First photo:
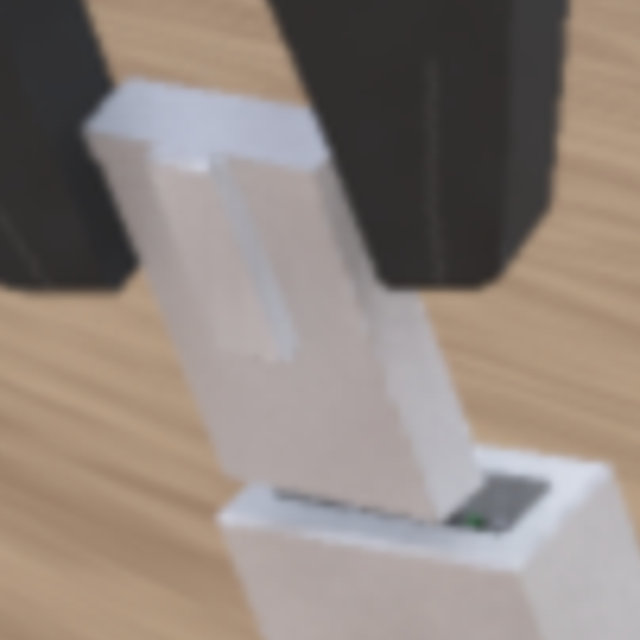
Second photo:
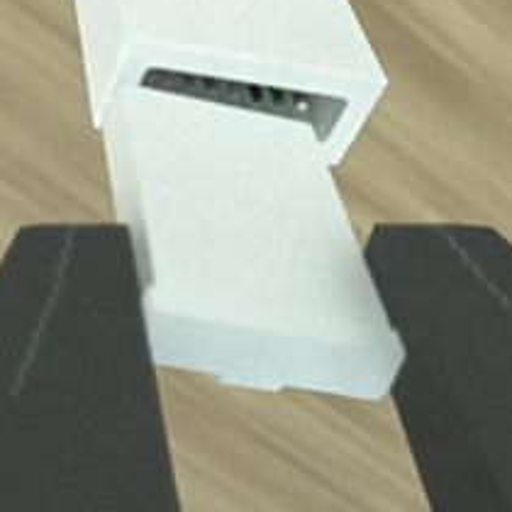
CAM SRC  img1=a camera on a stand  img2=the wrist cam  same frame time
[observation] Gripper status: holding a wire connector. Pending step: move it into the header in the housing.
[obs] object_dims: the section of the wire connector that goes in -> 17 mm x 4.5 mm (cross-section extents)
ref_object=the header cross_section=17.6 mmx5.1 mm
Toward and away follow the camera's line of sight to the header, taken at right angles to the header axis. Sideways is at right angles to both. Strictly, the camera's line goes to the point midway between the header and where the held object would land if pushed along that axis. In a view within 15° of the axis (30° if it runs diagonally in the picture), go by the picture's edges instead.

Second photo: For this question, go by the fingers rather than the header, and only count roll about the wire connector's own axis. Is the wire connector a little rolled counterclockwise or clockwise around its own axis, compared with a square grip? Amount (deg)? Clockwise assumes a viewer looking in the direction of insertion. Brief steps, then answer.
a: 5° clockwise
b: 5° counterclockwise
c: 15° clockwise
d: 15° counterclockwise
Across its leading end, its midline runs from [109, 101] to [299, 142]
Square in the fingers, that would run from [103, 122] to [309, 122]
So it's rolled about 15° clockwise
Answer: c

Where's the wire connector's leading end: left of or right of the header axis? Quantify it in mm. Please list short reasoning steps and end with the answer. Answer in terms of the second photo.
Leading end at [206, 122], header at [238, 106]
Gap along the axis ≈ 1.2 mm
Pushed straight in, it lands at [203, 113]
Its miss has a component of 35.7 px left
Scale that way ≈ 12.49 px/mm
Offset = 35.7 / 12.49 = 2.9 mm
Answer: left, 2.9 mm

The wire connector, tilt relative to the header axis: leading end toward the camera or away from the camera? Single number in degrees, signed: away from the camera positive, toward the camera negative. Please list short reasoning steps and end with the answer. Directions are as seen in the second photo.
If it were straight, the wire connector would be seen about 41° from end-on
It's seen about 41° from end-on
Its tail end leans 41 - 41 = 0°
Answer: 0

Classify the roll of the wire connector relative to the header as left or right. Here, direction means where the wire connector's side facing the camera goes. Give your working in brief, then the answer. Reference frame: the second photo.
Across its leading end, its midline runs from [109, 101] to [299, 142]
Matched to the header, that would run from [107, 107] to [302, 138]
So it's rolled about 4° right
Answer: right

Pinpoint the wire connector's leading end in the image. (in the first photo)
[355, 480]

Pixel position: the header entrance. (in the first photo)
[410, 488]

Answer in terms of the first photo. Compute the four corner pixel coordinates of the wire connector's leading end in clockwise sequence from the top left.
[222, 479], [273, 434], [491, 481], [440, 528]

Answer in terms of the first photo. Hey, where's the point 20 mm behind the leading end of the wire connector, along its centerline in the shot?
[243, 185]

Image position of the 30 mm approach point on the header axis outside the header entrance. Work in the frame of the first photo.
[241, 40]

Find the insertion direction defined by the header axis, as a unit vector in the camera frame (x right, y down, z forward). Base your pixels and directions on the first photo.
[0.27, 0.84, 0.47]

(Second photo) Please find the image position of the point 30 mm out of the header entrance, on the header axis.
[336, 412]

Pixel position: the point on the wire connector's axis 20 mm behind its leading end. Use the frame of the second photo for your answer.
[257, 309]

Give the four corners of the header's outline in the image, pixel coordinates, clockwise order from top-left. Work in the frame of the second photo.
[146, 65], [351, 98], [324, 145], [127, 114]

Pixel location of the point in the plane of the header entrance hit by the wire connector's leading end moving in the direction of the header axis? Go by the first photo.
[361, 497]

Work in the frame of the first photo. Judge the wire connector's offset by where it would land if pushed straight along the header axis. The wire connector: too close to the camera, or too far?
Too far
